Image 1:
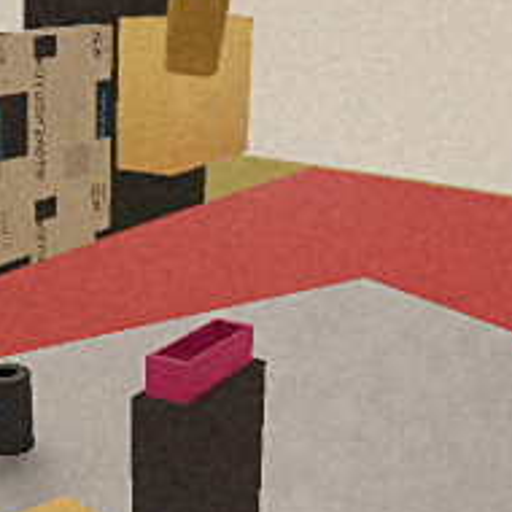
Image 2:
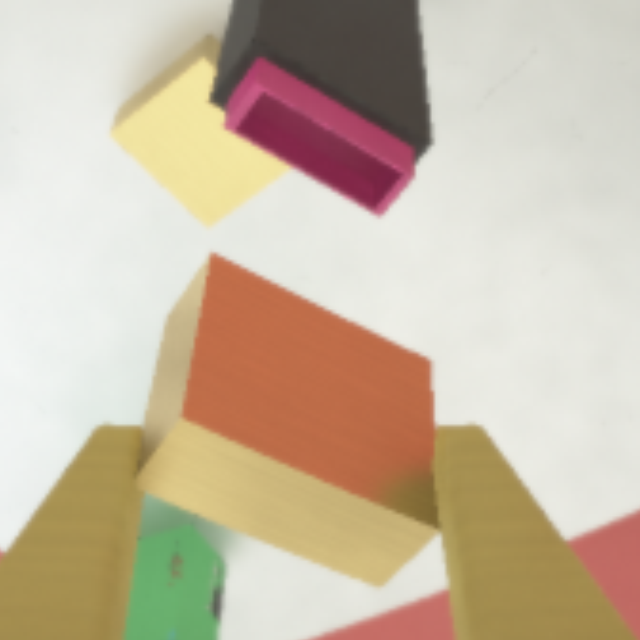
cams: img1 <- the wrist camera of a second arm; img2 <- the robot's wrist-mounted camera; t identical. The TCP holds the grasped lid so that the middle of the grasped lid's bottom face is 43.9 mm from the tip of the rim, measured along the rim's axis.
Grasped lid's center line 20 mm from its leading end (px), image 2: [292, 436]
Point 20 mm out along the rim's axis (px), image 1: [203, 260]
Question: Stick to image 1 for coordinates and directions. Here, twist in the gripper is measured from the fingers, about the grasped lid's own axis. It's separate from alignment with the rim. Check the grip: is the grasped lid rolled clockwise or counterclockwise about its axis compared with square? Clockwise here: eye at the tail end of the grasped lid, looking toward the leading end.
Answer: Clockwise
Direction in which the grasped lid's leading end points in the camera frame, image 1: [-0.05, 0.94, 0.34]
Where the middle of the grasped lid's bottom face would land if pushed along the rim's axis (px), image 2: [311, 176]
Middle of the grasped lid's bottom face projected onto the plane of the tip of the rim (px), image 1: [182, 337]
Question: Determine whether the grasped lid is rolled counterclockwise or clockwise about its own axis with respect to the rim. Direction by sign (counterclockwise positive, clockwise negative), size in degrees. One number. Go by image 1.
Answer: 2
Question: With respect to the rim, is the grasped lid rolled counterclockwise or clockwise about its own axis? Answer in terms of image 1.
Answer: Counterclockwise
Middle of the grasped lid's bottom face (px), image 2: [299, 338]
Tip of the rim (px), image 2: [319, 152]
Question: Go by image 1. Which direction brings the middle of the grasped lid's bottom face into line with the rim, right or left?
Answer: Right
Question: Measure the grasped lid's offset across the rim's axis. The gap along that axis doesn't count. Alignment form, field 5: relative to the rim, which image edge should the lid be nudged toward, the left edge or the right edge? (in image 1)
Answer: Right edge
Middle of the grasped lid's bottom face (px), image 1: [185, 159]
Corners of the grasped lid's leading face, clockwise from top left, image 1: [117, 168], [197, 145], [247, 151], [171, 175]
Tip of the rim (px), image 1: [201, 339]
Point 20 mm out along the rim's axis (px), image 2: [315, 217]
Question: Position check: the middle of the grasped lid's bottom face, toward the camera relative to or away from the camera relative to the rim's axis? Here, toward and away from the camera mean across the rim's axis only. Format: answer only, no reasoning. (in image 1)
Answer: Away
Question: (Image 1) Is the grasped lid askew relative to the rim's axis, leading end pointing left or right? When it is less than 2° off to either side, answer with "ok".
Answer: ok
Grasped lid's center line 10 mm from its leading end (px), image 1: [186, 116]
